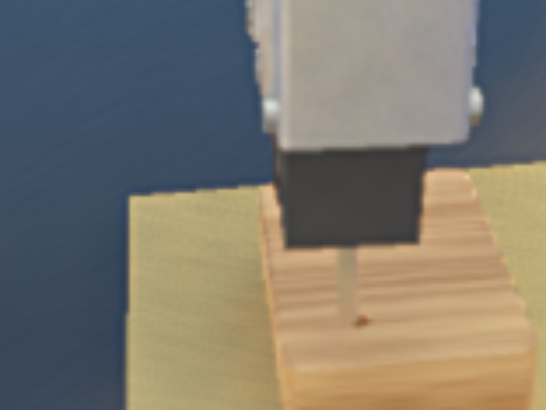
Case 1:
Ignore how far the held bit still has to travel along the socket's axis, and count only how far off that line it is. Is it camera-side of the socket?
Yes.
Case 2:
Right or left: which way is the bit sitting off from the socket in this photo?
left
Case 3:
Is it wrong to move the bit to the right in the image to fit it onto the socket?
No
